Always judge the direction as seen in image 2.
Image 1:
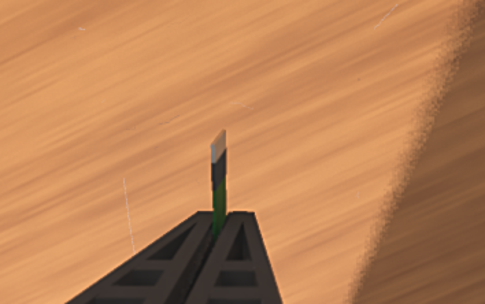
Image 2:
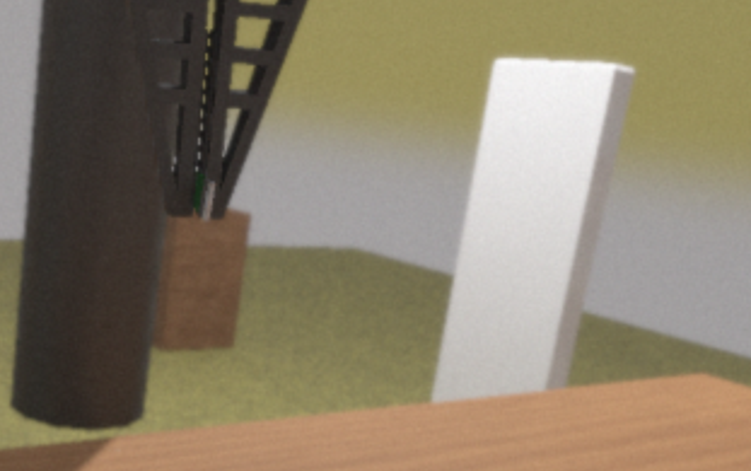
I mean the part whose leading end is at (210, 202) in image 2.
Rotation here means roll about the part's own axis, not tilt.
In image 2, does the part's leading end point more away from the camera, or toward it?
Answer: toward
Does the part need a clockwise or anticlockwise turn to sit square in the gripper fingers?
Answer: anticlockwise
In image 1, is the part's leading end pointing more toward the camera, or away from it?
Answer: toward
